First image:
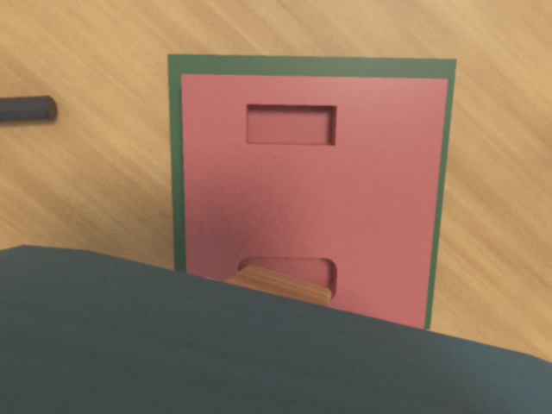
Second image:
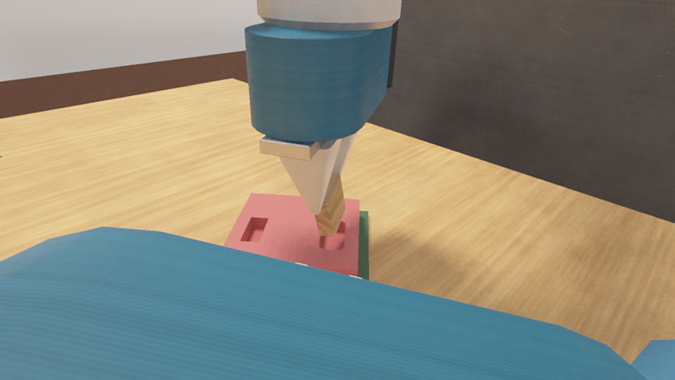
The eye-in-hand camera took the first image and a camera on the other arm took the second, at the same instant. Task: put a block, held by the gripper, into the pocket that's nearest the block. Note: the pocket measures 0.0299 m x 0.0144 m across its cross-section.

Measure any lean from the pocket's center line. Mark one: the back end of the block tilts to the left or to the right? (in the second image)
left

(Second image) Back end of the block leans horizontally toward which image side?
Left

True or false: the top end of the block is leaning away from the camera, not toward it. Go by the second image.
False

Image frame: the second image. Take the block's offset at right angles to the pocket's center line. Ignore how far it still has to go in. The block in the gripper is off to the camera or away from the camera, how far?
To the camera, 0.9 mm.

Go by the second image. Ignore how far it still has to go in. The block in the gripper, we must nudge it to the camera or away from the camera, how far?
Away from the camera, 0.9 mm.

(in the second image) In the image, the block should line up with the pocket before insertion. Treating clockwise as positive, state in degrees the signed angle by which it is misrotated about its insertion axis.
+13°

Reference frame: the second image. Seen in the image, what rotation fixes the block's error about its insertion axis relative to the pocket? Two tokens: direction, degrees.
anticlockwise 13

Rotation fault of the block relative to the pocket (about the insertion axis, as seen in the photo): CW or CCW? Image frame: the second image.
CW
